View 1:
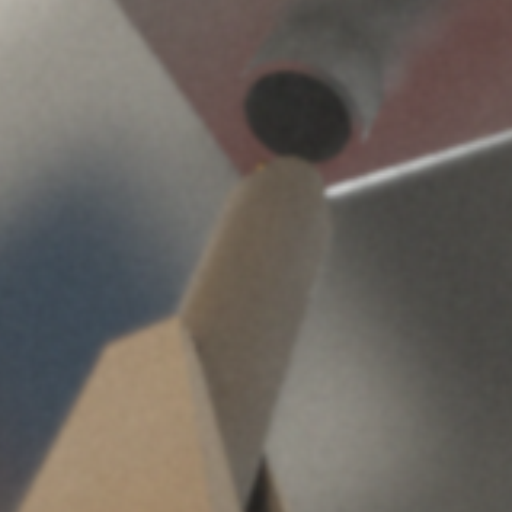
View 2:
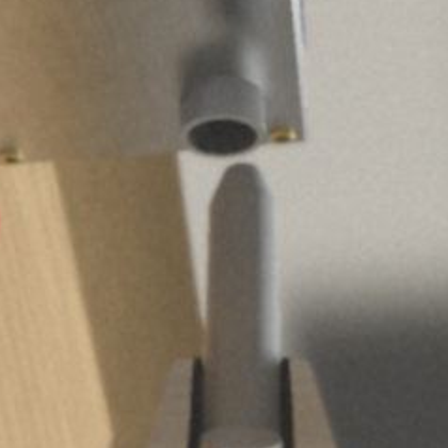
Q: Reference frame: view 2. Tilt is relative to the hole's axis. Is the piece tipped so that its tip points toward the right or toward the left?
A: Its tip points toward the right.

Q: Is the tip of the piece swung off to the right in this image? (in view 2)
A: Yes.

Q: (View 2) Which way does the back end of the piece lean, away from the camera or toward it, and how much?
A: Toward the camera, 8 degrees.

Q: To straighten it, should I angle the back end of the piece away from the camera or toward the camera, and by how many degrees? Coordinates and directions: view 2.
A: Away from the camera, 8 degrees

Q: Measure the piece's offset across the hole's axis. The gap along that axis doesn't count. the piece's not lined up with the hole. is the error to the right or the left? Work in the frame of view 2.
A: to the right

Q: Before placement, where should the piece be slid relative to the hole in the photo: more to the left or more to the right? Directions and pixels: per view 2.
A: It should be slid more to the left.
